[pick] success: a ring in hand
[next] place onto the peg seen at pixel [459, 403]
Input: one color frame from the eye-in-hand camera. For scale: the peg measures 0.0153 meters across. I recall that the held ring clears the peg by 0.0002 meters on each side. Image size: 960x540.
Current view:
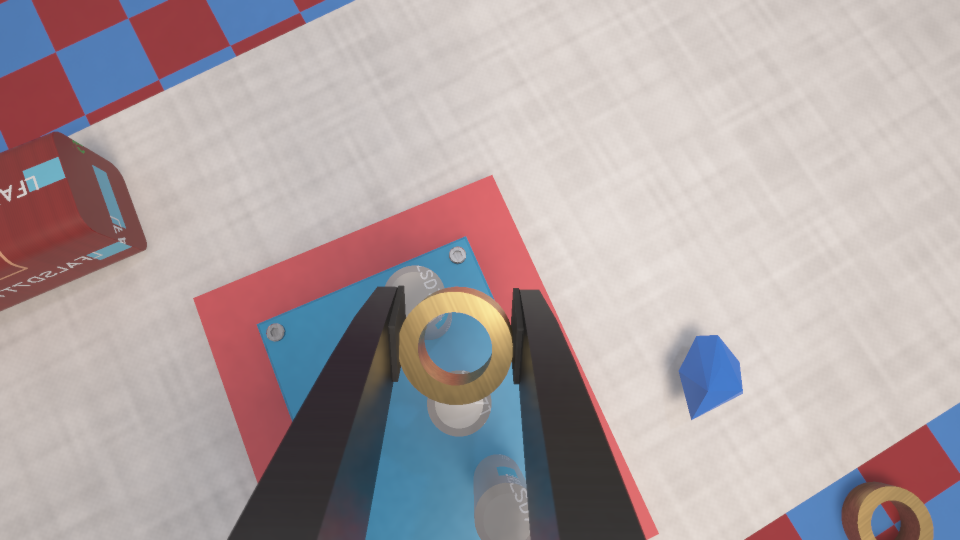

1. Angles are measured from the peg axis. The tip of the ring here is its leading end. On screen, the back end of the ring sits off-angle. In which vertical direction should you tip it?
Up
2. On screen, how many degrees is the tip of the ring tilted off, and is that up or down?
17°, up
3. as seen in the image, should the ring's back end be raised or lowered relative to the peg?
it should be raised.
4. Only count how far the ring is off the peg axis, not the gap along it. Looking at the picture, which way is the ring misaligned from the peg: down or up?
Up
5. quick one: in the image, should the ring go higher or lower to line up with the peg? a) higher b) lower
b
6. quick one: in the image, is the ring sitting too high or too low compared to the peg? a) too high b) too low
a
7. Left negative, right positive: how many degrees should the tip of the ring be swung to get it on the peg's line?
-5°
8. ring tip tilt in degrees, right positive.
5
